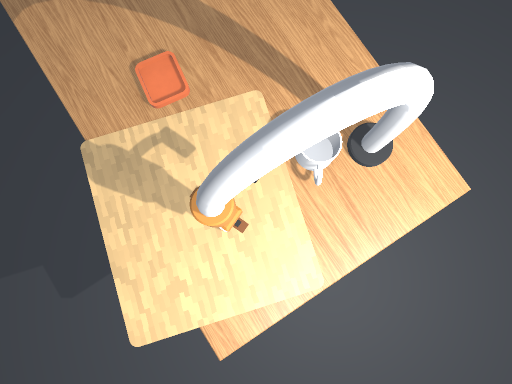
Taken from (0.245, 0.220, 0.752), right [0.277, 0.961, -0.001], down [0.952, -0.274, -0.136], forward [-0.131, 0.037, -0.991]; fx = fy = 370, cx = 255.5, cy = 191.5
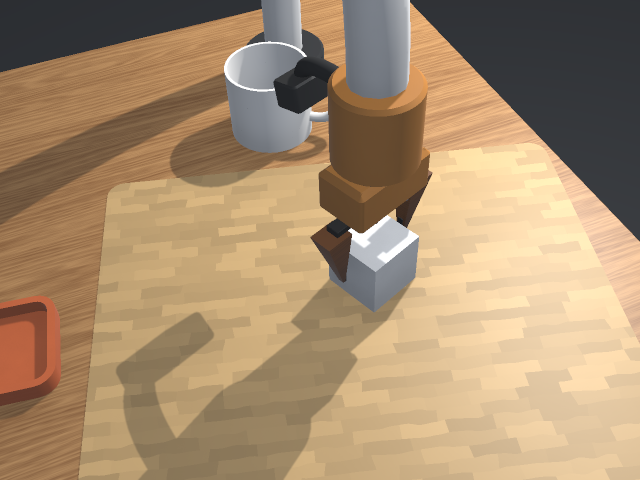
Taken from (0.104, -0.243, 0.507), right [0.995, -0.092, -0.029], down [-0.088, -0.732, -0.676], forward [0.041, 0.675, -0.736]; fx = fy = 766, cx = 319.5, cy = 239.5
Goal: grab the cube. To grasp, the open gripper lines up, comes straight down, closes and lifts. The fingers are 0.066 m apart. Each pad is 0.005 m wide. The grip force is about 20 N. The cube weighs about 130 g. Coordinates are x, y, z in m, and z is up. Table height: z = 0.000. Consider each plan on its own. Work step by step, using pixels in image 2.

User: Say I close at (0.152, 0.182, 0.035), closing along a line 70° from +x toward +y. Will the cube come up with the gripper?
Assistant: Open fingertips: (338, 273) and (356, 216)
Their height above the table: 0.035 m
Way in: clear.
The fingers overlap it by 0.017 m from their tips.
They meet a corner or a slope.
That's too steep for friction to hold.
Answer: No.

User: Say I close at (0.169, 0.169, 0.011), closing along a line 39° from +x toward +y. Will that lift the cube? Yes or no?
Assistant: Open fingertips: (341, 295) and (394, 252)
Their height above the table: 0.011 m
Way in: clear.
The fingers overlap it by 0.041 m from their tips.
Width at the pads: 0.051 m
Once gripped, the pads press on it head-on.
Weight: about 130 g
Center of mass: (372, 258), 0.000 m horizontally from the middle of where it's gripped
The pads can hold that.
Answer: Yes

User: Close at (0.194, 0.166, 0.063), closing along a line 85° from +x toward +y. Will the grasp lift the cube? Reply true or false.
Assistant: Open fingertips: (398, 201) and (405, 262)
Their height above the table: 0.063 m
Way in: clear.
Between the pads: nothing. They close 0.011 m short of it.
Answer: false
